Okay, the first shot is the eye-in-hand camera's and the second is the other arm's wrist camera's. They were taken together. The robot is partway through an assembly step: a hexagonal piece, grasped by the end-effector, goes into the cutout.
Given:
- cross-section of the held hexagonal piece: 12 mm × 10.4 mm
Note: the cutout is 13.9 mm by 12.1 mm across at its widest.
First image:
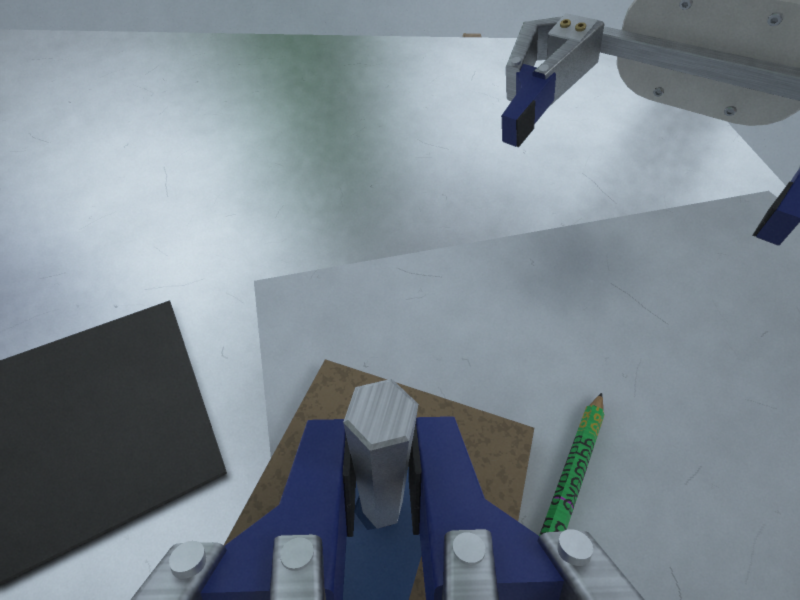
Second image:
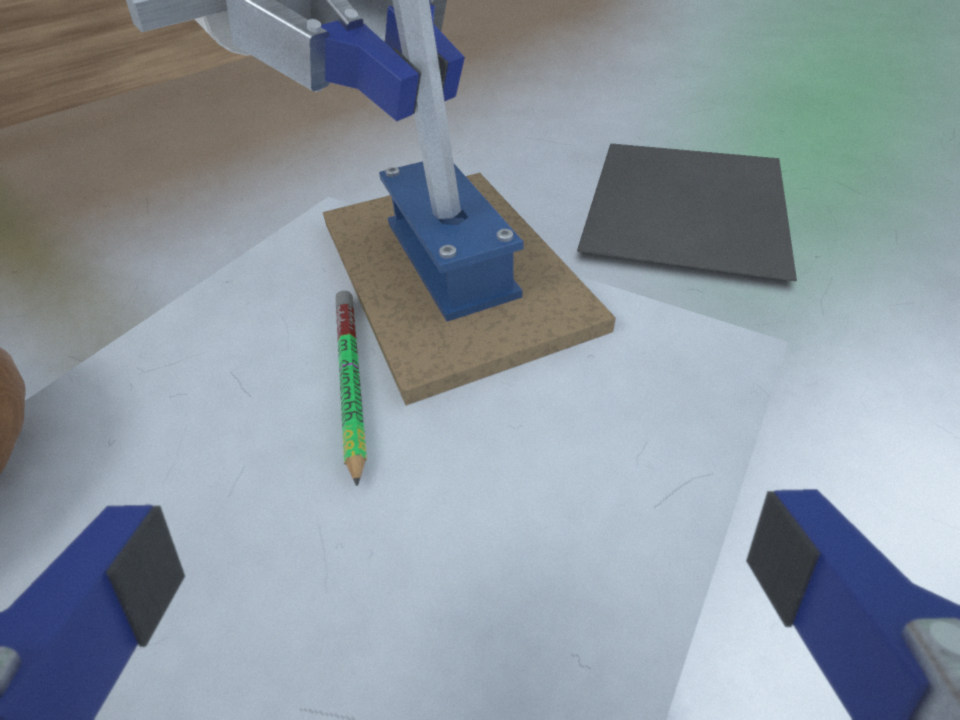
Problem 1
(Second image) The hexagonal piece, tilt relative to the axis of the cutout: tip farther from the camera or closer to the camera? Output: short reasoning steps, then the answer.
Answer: If it were straight, the hexagonal piece would be seen about 59° from end-on
It's seen about 64° from end-on
Its rear end leans 64 - 59 = 5° farther from the camera, so its tip points closer to the camera
Answer: Closer

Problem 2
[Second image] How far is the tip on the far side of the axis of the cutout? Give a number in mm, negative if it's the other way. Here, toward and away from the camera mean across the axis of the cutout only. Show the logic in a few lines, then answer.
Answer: The second image: tip at (447, 213), cutout at (452, 216)
The first image: tip at (382, 507), cutout at (376, 506)
Let g be the gap along the axis, d the offset away from the second image's camera, and s the offset to the right in the second image
s ≈ -2.2 mm
In the second image it looks 1.5 mm out along the axis: 0.86 g + 0.52 d = 1.5
In the first image it looks -0.4 mm out along the axis: 0.28 g - 0.71 d + 0.64 s = -0.4
Solving: g = 2.1 mm, d = -0.6 mm
Answer: -0.6

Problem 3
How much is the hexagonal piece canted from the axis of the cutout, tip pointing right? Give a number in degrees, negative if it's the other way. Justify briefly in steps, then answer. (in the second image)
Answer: Tip at (447, 213)
50 mm back along its center line: (425, 86)
If it were straight, that would be at (434, 89)
The difference has a component of 9.1 px left
At about 2.79 px/mm, that's 9.1 / 2.79 = 3.3 mm
Its rear end leans asin(3.3 / 50) = 4° that way, so its tip points right
Answer: 4

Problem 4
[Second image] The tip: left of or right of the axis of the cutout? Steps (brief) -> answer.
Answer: Tip at (447, 213), cutout at (452, 216)
Gap along the axis ≈ 2.1 mm
Pushed straight in, it lands at (447, 218)
Its miss has a component of 5.1 px left
Scale that way ≈ 2.35 px/mm
Offset = 5.1 / 2.35 = 2.2 mm
Answer: Left

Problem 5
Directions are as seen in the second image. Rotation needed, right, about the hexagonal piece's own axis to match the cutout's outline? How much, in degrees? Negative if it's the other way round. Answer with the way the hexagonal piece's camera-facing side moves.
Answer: -5

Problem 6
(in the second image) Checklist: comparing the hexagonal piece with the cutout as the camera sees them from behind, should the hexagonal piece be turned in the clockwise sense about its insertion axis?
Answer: Yes
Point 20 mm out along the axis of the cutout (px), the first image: (375, 483)
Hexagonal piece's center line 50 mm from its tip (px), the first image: (382, 461)
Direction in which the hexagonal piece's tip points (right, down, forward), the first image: [-0.01, 0.56, 0.83]
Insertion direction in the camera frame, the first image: [-0.01, 0.64, 0.76]
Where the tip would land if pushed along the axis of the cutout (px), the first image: (382, 509)
